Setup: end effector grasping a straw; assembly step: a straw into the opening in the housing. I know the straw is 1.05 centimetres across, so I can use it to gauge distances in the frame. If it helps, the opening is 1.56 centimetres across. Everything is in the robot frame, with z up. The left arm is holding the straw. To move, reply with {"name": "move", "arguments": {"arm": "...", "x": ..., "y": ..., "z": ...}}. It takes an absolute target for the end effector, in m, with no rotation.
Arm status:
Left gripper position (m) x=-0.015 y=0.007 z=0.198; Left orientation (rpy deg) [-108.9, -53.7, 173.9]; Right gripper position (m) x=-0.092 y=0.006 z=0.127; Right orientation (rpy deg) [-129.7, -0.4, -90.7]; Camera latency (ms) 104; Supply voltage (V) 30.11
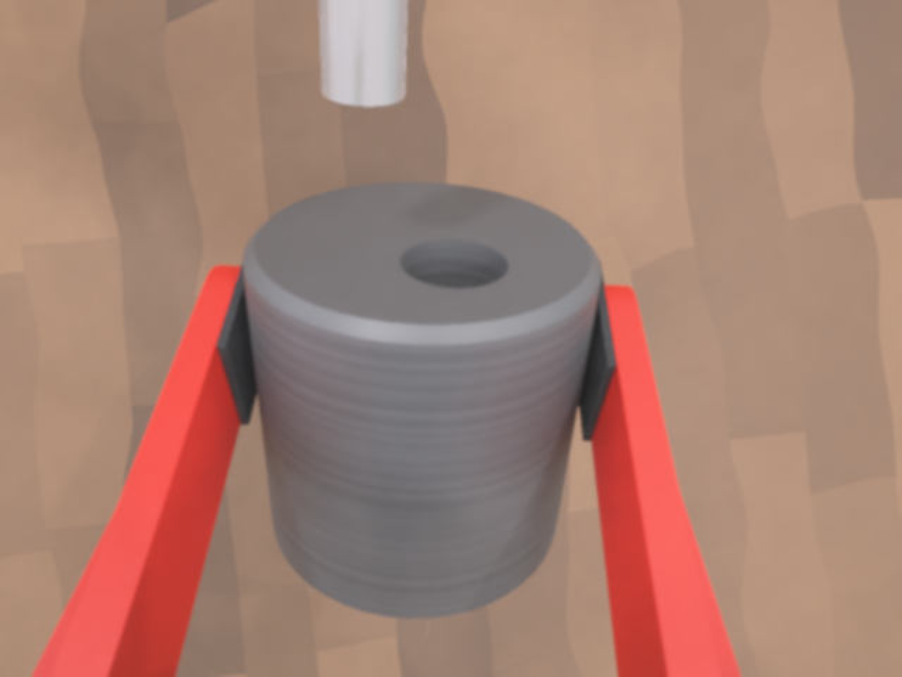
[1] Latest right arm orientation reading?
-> [-129.7, -0.4, -90.7]

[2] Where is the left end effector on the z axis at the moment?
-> 0.198

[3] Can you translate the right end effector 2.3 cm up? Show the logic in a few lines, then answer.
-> Now at x=-0.092 y=0.006 z=0.127
Move by x=0.000 y=0.000 z=0.023
x: -0.092 + 0.000 = -0.092
y: 0.006 + 0.000 = 0.006
z: 0.127 + 0.023 = 0.150
=> {"name": "move", "arguments": {"arm": "right", "x": -0.092, "y": 0.006, "z": 0.150}}
